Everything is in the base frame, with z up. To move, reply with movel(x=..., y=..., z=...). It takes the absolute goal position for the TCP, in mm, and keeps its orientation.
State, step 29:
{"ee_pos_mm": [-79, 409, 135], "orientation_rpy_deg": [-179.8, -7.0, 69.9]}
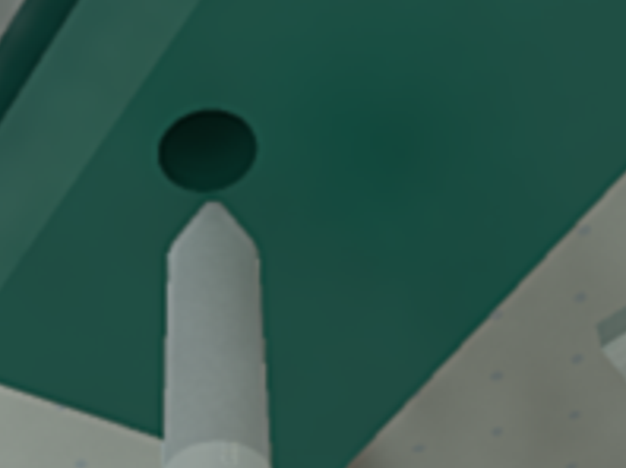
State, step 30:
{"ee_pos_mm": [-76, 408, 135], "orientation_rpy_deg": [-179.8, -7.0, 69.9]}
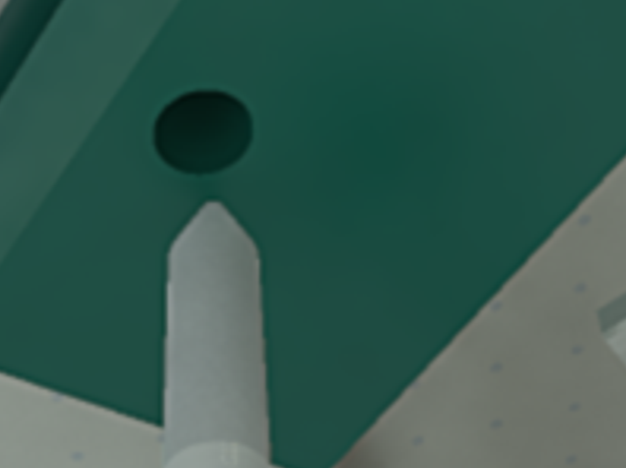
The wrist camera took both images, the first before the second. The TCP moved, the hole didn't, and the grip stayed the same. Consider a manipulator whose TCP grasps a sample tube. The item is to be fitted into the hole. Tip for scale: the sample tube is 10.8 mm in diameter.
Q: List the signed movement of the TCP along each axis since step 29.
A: [3, -1, 0]
